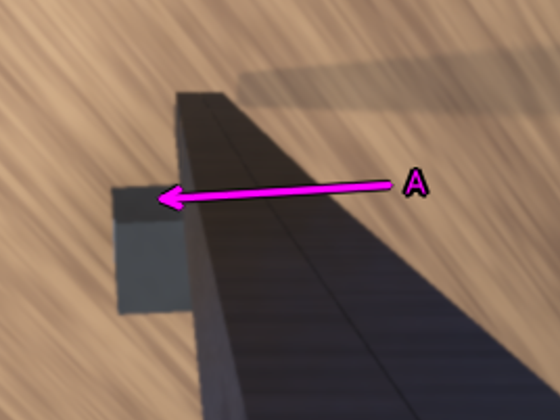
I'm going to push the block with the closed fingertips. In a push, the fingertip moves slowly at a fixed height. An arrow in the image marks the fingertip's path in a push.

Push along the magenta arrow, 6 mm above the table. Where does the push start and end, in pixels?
From (388, 185) to (162, 199)

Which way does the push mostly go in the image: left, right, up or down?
left

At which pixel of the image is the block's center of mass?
(158, 247)

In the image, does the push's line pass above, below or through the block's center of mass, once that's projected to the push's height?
Above it

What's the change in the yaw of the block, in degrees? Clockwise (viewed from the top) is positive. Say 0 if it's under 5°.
-40
